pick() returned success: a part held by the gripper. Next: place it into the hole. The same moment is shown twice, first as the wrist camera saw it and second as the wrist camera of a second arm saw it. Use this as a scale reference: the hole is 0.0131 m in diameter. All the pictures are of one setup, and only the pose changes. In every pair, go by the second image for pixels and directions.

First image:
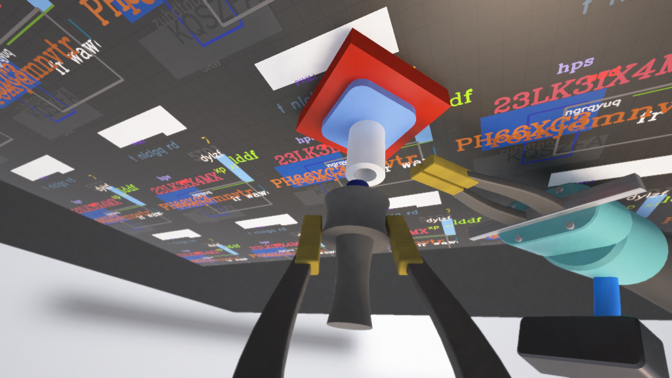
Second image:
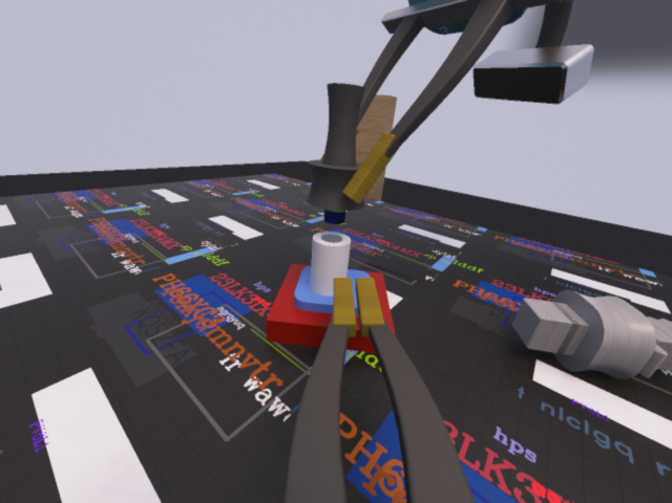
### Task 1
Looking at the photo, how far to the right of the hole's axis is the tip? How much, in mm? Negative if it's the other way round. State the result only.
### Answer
0

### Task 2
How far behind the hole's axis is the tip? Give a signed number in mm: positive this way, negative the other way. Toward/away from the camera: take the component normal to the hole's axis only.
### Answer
5

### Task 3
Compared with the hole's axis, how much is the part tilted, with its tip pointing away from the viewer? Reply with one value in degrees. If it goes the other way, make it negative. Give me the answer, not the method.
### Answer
0

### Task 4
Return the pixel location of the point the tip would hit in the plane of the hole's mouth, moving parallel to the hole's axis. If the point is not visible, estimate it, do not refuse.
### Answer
(332, 235)

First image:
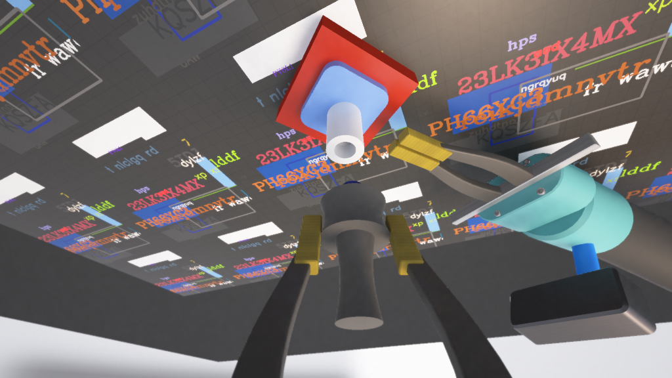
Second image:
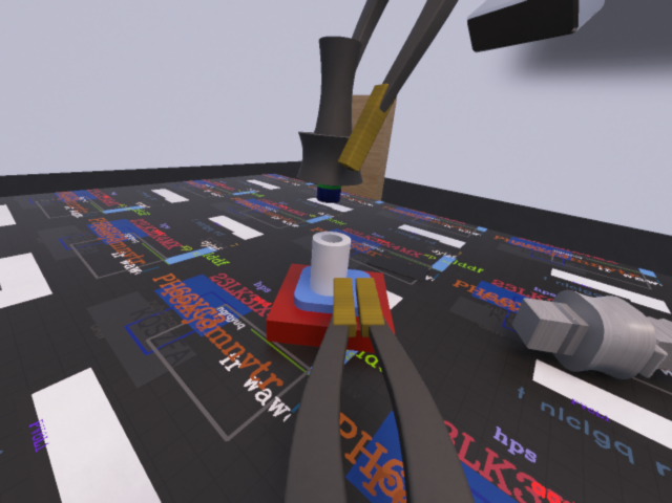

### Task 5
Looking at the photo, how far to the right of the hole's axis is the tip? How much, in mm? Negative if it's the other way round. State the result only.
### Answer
-4

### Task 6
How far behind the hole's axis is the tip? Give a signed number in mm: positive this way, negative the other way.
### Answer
-6

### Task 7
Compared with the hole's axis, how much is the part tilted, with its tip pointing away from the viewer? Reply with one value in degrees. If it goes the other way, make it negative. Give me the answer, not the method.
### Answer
0

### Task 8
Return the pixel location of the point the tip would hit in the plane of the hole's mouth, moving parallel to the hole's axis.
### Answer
(325, 241)

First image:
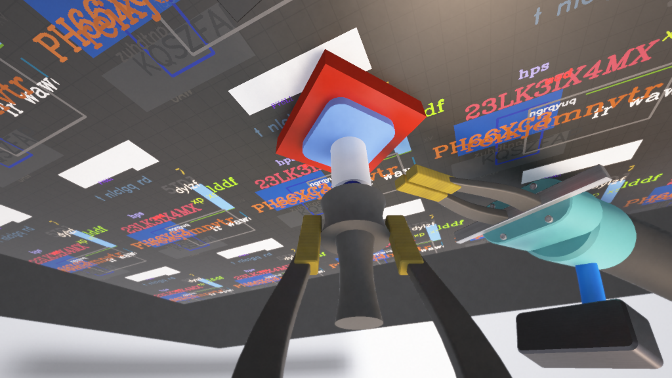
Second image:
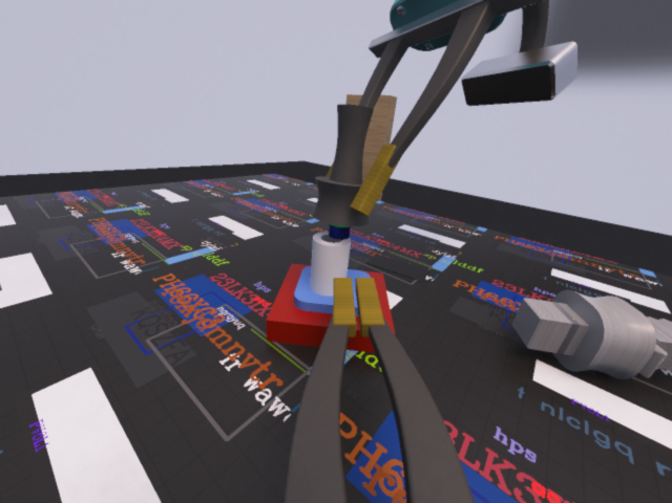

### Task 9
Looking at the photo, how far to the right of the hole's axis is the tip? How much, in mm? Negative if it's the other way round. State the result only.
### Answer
4

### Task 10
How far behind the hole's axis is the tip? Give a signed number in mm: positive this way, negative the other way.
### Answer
2

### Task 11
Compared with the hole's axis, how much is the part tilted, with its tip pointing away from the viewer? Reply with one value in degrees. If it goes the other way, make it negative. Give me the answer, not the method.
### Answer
-4

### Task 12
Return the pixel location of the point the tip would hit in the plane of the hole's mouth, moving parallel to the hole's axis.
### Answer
(338, 237)

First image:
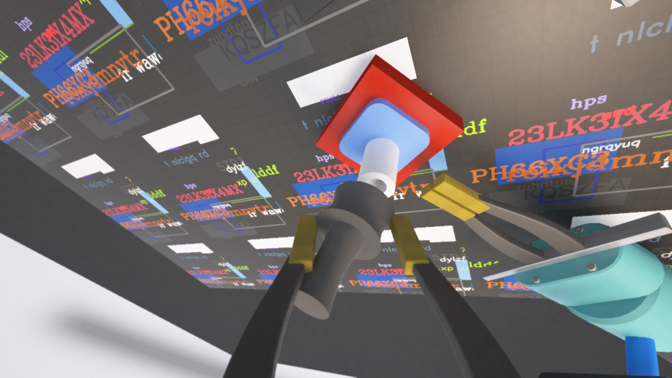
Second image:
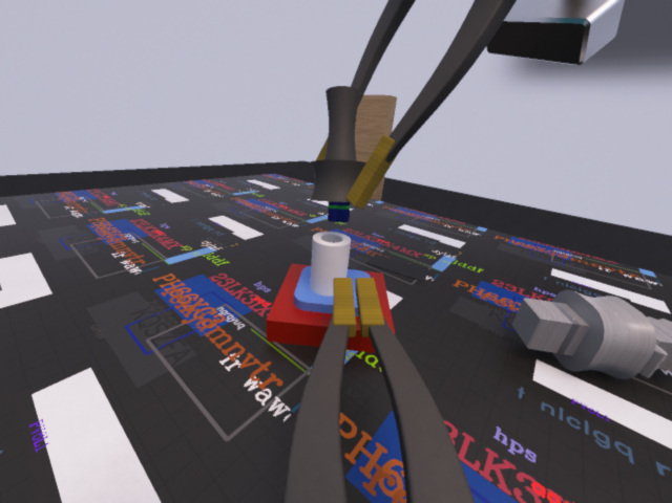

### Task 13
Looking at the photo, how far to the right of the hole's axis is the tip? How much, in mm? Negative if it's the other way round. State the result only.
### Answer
3

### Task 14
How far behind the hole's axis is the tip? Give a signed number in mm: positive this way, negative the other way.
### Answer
4

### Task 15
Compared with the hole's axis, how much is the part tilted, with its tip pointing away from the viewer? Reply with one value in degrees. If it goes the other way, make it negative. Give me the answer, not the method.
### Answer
-13

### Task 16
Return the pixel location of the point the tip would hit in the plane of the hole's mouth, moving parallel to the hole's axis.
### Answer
(336, 236)
